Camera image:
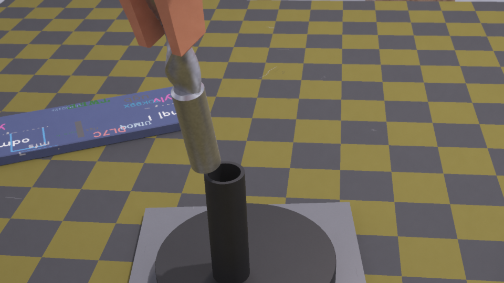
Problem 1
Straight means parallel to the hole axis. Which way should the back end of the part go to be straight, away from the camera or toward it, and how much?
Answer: Away from the camera, 12 degrees.

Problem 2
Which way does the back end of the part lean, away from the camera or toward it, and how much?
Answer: Toward the camera, 12 degrees.

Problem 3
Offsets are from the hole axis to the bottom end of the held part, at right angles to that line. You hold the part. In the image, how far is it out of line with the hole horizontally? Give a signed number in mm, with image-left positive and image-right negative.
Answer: +6.8 mm

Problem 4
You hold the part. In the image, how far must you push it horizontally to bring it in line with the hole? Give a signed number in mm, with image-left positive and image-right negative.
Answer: -6.8 mm

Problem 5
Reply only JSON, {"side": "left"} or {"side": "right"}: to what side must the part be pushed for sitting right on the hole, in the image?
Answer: {"side": "right"}

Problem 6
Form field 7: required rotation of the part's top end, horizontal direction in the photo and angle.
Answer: Right, 6°

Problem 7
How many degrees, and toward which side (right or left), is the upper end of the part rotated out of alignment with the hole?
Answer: 6° to the left

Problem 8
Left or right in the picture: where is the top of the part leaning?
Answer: Left
